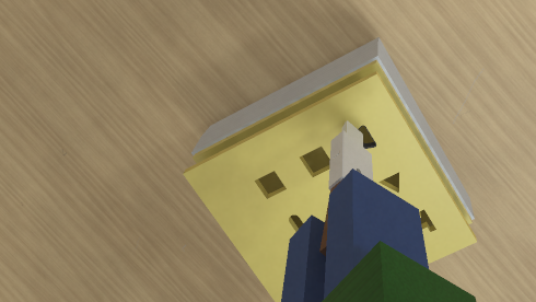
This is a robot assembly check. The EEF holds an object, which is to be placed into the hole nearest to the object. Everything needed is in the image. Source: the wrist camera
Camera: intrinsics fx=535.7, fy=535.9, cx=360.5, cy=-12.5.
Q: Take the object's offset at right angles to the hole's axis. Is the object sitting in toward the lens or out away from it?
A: in
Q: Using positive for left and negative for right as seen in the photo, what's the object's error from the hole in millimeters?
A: +5.2 mm
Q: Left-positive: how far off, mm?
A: 5.2 mm
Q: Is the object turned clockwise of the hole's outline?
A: No.
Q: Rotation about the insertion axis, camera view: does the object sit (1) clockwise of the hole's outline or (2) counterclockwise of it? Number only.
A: 2
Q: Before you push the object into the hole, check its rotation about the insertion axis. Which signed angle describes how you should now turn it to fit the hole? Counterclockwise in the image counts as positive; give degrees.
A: -15°
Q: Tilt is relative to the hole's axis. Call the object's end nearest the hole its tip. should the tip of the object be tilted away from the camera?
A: yes
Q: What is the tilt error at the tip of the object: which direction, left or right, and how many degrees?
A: Left, 3°
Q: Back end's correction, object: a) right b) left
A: b
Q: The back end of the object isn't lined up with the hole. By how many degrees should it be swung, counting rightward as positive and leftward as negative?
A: -3°
